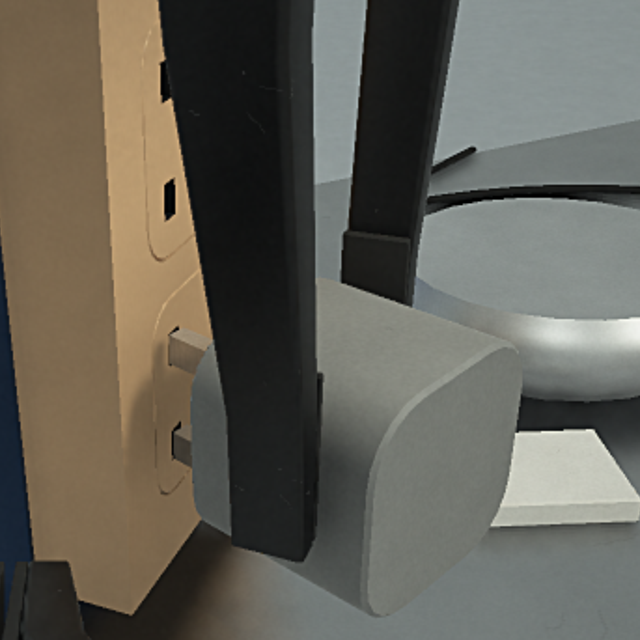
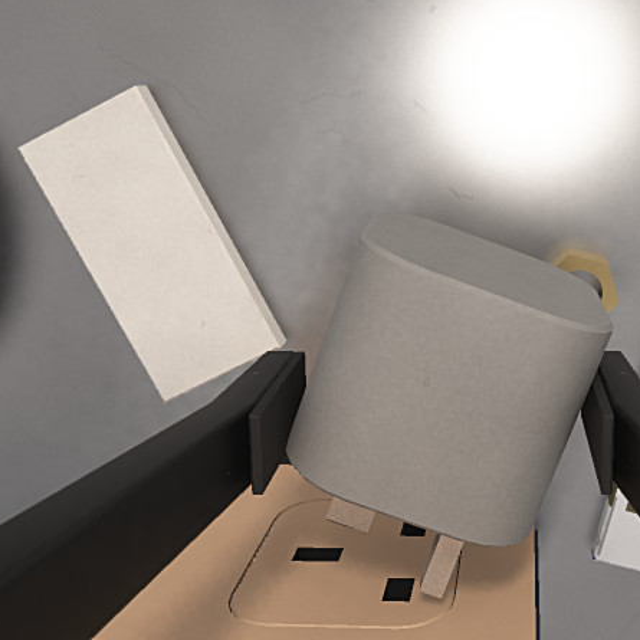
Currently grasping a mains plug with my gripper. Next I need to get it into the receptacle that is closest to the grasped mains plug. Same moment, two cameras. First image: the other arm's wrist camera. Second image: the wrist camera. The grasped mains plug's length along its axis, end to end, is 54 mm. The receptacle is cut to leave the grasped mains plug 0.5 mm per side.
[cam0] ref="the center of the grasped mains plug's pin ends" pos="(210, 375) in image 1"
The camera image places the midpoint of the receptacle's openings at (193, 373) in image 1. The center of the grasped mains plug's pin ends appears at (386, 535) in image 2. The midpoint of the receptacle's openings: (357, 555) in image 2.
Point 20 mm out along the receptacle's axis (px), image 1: (286, 390)
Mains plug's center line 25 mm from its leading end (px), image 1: (309, 420)
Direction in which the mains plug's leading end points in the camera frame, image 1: [-0.66, -0.35, 0.66]
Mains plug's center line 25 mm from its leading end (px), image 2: (432, 414)
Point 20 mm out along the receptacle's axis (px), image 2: (354, 455)
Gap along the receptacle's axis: 6 mm
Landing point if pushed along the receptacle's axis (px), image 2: (387, 567)
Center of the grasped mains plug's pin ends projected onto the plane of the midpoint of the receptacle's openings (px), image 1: (181, 369)
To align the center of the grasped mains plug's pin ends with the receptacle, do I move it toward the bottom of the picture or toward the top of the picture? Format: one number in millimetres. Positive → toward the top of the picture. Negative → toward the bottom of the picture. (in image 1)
0
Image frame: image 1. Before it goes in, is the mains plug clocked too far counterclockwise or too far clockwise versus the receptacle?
counterclockwise
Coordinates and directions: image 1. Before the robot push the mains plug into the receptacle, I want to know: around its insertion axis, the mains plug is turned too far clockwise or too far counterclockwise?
Too far counterclockwise
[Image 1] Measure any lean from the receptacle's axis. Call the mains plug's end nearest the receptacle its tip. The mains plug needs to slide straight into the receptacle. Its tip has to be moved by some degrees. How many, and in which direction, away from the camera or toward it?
17.3 degrees, toward the camera.
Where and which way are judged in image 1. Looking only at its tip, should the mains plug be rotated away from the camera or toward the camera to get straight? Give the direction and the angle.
Toward the camera, 17.3°
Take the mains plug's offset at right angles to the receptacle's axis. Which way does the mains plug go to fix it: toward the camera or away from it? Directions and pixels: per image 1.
Away from the camera, 8 mm.
